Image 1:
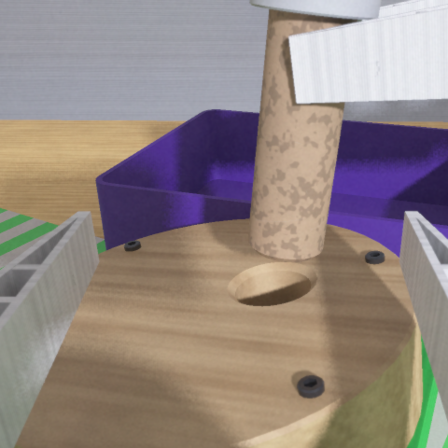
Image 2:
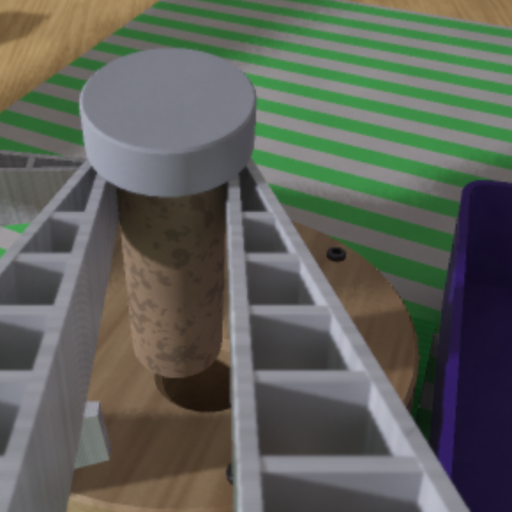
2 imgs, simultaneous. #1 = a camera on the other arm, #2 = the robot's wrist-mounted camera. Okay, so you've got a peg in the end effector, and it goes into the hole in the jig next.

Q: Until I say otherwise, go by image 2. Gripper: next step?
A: Tilt the peg's rear end 14° away from the viewer, pivoting on its tip. Shift the peg 7 mm to the right and 5 mm away from the viewer. Then push it straight in.
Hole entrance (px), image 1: [272, 282]
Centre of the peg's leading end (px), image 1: [284, 248]
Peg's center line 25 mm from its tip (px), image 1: [295, 160]
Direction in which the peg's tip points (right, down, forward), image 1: [-0.11, 0.90, 0.41]
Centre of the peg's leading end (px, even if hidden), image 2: [177, 344]
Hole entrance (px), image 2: [208, 372]
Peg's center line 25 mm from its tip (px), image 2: [175, 273]
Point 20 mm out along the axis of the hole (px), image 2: [207, 308]
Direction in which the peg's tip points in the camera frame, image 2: [-0.01, 0.73, 0.68]
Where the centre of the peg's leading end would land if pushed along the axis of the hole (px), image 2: [178, 388]
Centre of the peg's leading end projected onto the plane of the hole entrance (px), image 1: [291, 292]
